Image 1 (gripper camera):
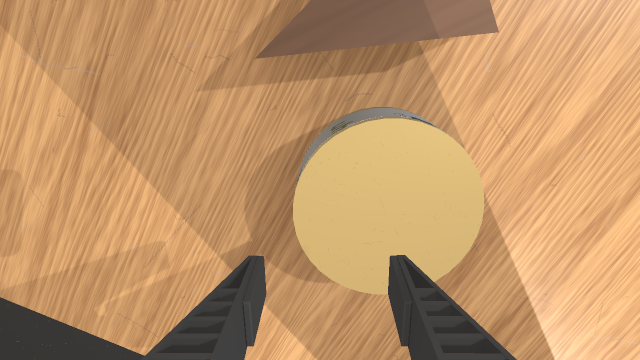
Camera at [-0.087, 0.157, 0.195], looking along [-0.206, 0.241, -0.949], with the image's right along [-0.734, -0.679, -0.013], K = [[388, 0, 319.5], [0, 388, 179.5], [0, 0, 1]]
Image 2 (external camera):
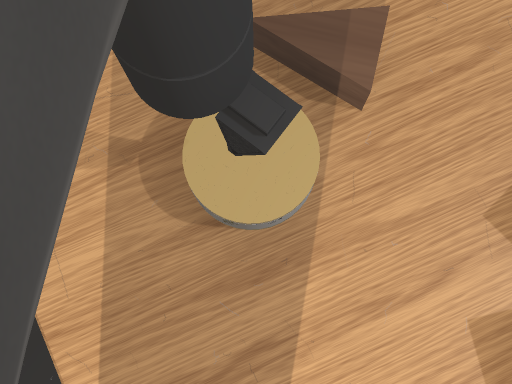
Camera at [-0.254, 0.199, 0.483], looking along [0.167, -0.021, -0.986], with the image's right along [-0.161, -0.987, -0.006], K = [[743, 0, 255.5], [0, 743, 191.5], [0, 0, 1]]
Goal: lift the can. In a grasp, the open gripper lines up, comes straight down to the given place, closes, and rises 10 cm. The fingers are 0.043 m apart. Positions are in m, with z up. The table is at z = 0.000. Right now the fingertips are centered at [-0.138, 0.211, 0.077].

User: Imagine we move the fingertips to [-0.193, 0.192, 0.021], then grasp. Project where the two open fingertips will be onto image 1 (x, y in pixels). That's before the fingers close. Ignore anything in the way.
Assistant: [389, 255] and [475, 254]

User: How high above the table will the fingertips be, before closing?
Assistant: 0.021 m

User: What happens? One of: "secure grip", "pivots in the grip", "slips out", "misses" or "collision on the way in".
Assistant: collision on the way in
